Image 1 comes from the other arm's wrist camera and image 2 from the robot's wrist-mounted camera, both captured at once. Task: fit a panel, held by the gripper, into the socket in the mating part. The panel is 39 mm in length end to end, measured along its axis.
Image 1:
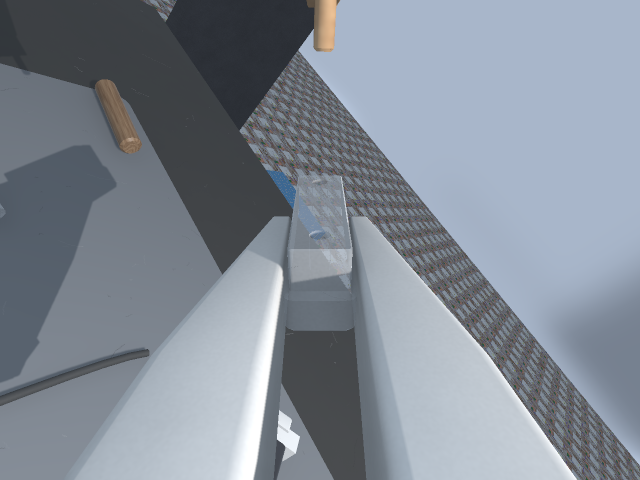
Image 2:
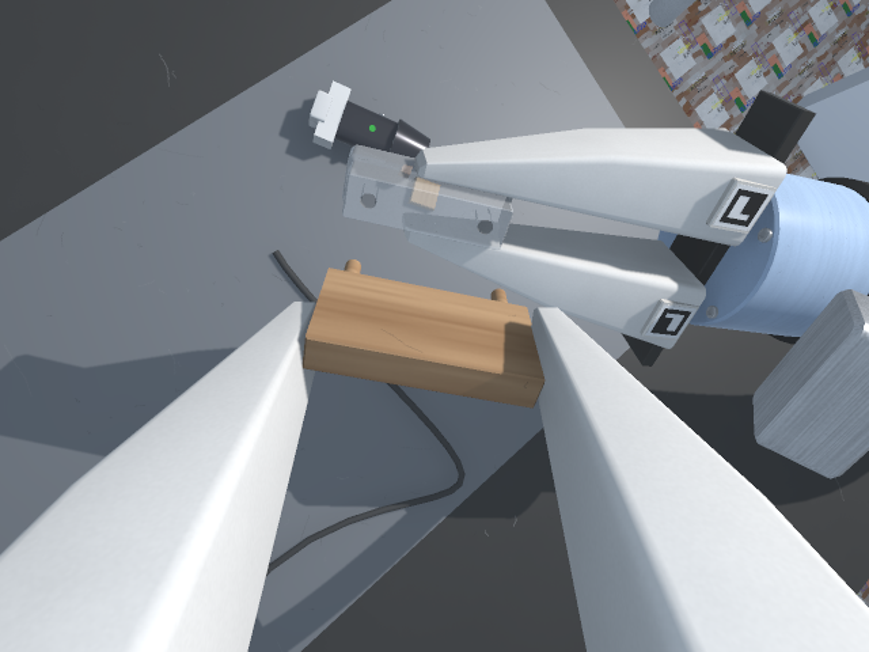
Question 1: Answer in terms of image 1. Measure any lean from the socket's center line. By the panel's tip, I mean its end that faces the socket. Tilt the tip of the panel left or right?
Right
